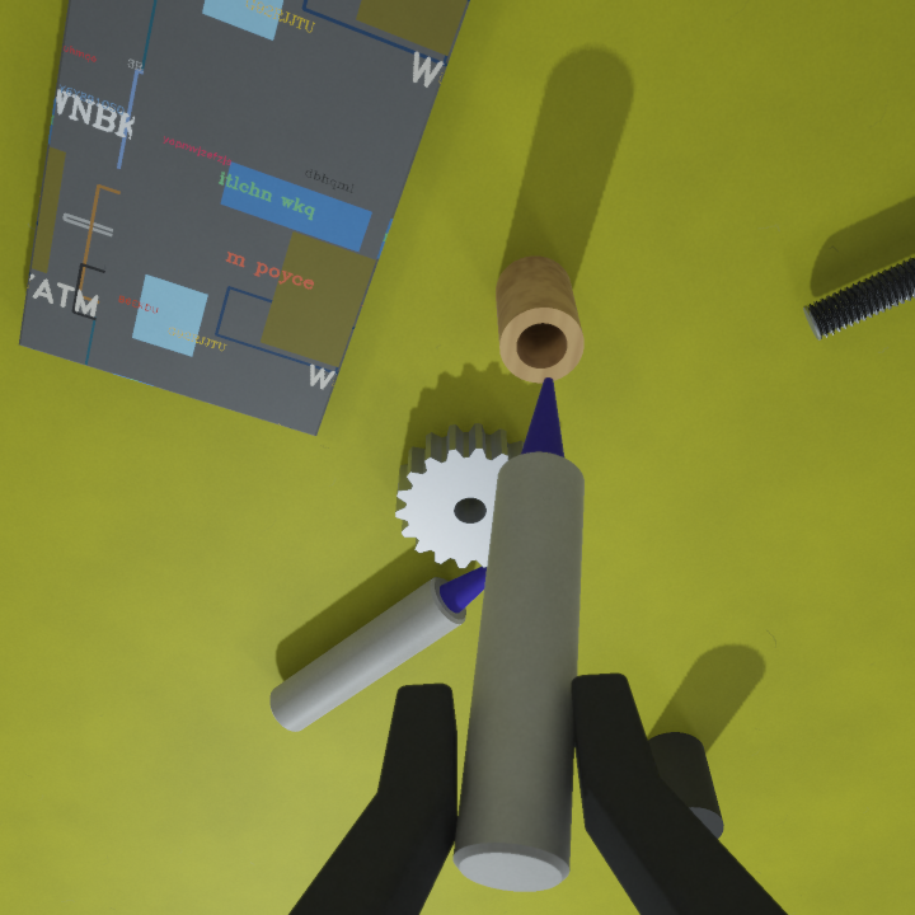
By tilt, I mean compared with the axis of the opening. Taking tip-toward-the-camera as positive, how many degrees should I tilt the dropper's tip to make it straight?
-13 degrees
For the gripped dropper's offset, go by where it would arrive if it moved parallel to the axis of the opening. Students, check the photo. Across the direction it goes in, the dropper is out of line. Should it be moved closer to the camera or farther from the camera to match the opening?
Farther
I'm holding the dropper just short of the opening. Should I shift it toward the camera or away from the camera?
I should shift it away from the camera.
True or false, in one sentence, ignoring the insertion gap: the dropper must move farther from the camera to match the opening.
True, it must move farther from the camera.
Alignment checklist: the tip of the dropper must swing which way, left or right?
left
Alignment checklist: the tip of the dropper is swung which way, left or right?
right
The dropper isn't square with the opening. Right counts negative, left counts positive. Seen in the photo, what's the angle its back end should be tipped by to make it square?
-9°
